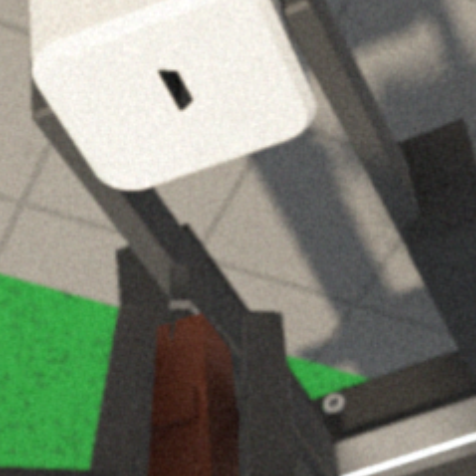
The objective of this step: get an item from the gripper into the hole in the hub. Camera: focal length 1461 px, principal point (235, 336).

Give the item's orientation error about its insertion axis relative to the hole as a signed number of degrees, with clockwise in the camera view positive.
-5°
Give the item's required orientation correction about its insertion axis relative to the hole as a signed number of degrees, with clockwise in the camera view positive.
5°
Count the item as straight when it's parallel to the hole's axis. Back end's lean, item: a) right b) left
b
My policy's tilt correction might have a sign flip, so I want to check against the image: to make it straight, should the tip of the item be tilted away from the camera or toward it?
The tip should be tilted toward the camera.
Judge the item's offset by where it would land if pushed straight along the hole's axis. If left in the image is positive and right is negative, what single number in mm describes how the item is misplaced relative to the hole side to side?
+1.3 mm
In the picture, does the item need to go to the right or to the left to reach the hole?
It needs to go to the right.
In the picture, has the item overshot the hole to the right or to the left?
It has overshot to the left.
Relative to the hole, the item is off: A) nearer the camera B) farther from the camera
A
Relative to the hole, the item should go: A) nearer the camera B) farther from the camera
B
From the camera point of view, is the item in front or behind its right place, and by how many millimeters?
In front, 3.3 mm
